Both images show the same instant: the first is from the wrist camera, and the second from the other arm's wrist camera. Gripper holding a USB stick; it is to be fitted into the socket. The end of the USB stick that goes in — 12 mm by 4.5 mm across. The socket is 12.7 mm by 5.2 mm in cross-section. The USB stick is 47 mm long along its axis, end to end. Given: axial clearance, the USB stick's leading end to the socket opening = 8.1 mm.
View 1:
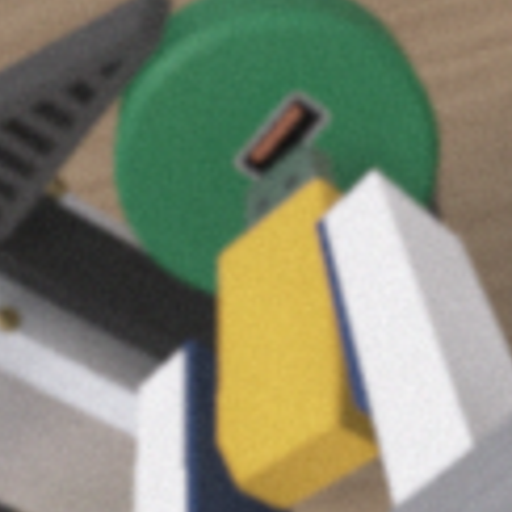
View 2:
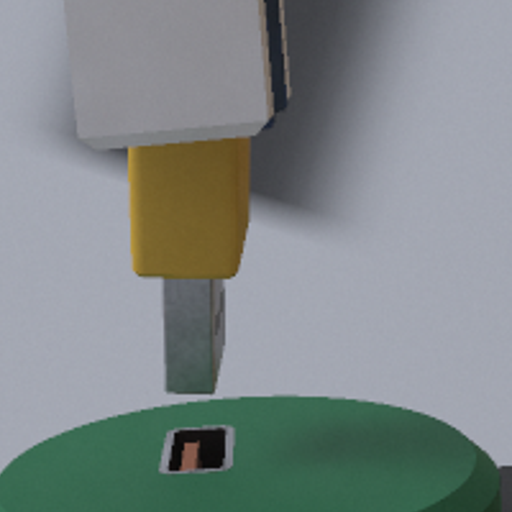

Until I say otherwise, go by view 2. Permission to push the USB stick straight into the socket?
Not yet. Tilt the USB stick's rear end 4 degrees to the left and 10 degrees further from the camera, pivoting on its tip. Turn it 4 degrees anticlockwise, as seen from its rear end. Shift the USB stick 0.6 mm to the left and 0.9 mm further from the camera. Then guide it straight in.

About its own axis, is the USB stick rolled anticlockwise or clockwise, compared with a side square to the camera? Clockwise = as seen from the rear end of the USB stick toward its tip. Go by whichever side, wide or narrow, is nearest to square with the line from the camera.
clockwise
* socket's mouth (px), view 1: (281, 139)
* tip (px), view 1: (287, 174)
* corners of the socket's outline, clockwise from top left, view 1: (296, 95), (325, 116), (267, 181), (239, 162)
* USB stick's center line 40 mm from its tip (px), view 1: (304, 415)
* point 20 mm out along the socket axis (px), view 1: (297, 212)
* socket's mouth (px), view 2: (198, 448)
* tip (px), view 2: (196, 367)
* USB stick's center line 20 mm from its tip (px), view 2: (192, 162)
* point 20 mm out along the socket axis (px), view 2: (178, 242)
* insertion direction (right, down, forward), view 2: [0.10, 0.98, 0.14]
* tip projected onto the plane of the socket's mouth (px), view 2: (204, 451)
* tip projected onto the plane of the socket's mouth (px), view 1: (281, 146)

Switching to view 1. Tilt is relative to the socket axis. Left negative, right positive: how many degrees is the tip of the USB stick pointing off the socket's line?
5°

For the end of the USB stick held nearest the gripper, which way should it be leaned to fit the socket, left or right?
right
